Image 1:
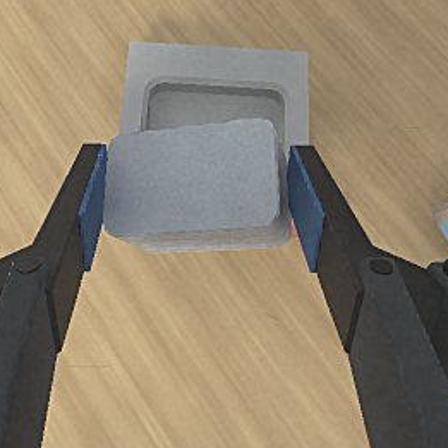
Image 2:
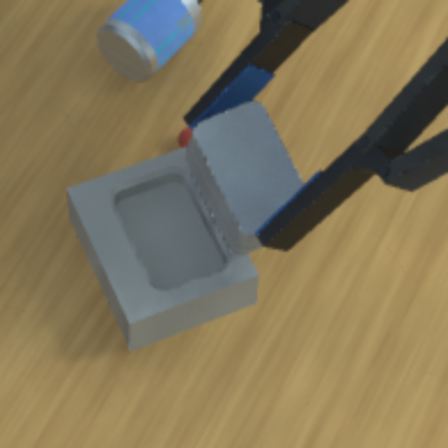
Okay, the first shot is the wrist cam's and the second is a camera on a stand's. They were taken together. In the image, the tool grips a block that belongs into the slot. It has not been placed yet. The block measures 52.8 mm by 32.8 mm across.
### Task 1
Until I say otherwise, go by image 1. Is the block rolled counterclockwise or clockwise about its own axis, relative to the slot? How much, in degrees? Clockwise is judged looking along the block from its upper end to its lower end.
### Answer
Counterclockwise, 3°
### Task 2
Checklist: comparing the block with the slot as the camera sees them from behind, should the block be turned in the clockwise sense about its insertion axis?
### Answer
Yes
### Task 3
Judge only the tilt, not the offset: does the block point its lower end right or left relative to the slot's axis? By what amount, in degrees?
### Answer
Right, 18°
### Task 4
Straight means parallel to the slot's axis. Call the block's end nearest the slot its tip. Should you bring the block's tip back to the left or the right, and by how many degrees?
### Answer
The left, 18°
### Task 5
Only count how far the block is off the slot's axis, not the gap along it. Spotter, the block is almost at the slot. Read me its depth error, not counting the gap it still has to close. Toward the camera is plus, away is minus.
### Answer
+33.3 mm
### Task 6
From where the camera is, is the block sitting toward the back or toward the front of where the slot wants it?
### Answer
front
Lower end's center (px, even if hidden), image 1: (213,203)
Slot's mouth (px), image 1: (215,123)
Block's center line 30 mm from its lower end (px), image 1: (187,178)
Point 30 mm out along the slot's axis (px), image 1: (221,88)
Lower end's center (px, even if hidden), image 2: (241,189)
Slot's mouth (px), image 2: (169,227)
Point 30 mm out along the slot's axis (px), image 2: (169,187)
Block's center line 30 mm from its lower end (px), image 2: (252,168)
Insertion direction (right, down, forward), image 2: [-0.03, 0.54, 0.84]
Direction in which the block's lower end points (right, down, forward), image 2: [-0.14, 0.27, 0.95]
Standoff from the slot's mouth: 8.4 mm
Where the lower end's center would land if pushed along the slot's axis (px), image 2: (240,200)
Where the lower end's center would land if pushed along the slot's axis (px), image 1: (212,208)
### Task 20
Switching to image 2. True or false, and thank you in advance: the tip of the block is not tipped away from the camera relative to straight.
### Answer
False
